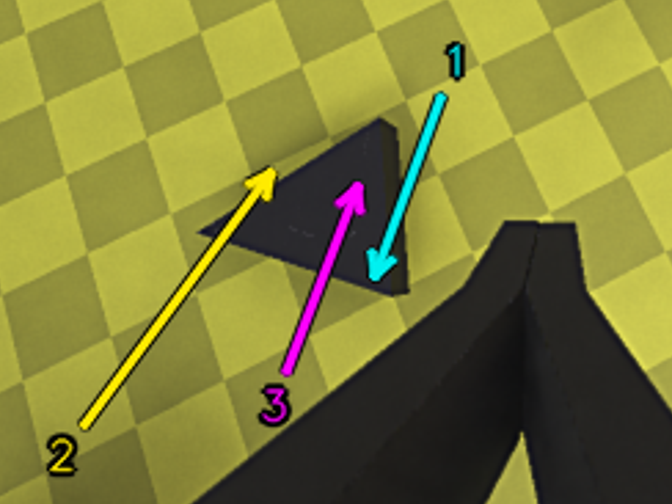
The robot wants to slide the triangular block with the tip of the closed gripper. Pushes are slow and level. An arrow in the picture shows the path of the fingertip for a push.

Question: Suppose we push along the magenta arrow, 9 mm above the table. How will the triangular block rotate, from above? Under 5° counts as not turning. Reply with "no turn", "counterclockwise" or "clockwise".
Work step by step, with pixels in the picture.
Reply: The push goes from (286, 371) to (357, 186).
In the picture, it goes mostly up.
The center of mass is at (335, 215).
The push's line passes right of the center of mass.
Pushing up, right of the center of mass, turns it counterclockwise.
Answer: counterclockwise
